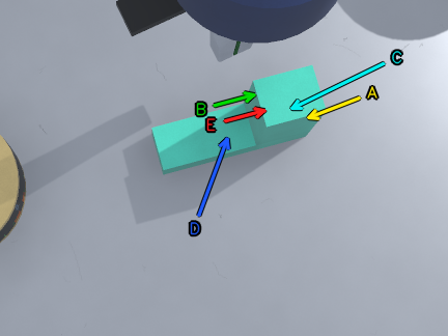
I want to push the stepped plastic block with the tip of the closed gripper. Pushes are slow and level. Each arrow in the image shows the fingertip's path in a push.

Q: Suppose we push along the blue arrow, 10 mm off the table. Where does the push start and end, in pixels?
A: From (199, 215) to (227, 139)

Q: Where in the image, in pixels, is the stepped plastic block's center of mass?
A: (256, 119)

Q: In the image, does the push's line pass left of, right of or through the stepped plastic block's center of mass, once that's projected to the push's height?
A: Left of it

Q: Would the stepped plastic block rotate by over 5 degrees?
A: Yes.
